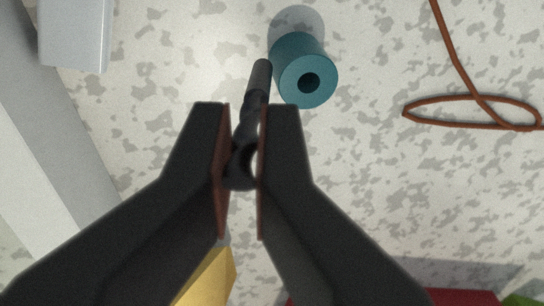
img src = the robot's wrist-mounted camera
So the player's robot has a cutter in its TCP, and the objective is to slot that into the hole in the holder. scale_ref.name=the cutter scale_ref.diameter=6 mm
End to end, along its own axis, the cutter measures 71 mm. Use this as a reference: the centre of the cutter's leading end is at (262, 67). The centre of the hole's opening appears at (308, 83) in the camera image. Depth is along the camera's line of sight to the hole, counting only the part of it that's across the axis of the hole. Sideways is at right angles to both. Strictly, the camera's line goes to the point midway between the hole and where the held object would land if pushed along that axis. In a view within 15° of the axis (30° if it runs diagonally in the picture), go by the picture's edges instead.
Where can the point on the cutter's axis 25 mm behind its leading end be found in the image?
(257, 92)

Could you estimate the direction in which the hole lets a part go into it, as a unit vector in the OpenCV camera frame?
[-0.18, -0.58, 0.79]

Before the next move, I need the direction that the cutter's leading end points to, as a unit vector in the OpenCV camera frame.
[0.03, -0.43, 0.90]

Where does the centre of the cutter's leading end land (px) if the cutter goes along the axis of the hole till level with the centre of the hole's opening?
(257, 53)

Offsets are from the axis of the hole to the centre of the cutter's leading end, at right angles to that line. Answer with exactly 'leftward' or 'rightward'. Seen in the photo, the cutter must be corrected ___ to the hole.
rightward

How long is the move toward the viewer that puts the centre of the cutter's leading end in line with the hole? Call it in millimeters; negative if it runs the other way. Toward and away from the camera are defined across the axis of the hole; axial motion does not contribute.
-18.1

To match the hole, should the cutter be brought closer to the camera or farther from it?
Farther

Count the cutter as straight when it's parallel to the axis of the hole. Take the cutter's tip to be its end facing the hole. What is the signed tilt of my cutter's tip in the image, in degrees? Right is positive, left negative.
6°

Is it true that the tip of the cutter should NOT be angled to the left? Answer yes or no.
no

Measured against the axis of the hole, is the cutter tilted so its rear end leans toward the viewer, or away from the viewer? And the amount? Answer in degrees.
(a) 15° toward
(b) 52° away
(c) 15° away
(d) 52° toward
a
